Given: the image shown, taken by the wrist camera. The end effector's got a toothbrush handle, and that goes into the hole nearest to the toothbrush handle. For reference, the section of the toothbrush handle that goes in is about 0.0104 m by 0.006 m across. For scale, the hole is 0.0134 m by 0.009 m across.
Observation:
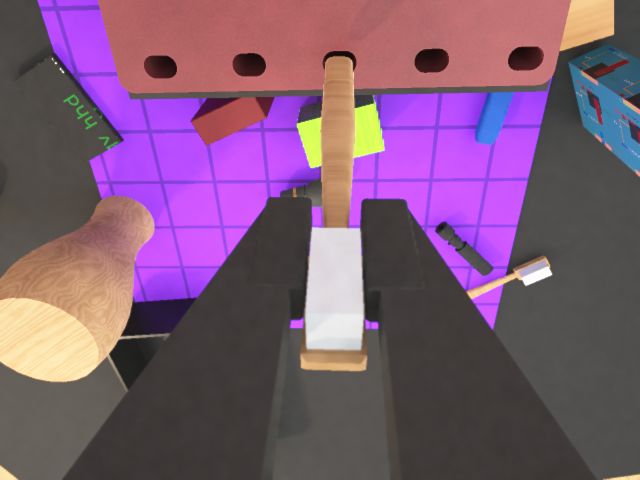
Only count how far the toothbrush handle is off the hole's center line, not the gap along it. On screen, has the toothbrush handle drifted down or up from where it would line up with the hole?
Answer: Up
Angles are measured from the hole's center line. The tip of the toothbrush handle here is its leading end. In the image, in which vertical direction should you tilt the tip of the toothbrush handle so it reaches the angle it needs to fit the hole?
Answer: Down
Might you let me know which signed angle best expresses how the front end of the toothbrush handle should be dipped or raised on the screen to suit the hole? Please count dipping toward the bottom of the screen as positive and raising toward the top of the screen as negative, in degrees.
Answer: +6°
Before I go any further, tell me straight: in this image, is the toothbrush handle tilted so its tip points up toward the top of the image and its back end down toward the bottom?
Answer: Yes
